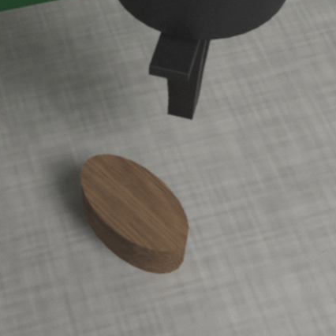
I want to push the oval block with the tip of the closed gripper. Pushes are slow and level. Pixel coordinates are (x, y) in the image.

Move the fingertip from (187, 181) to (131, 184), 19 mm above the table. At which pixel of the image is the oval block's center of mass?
(133, 213)

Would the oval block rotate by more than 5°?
Yes
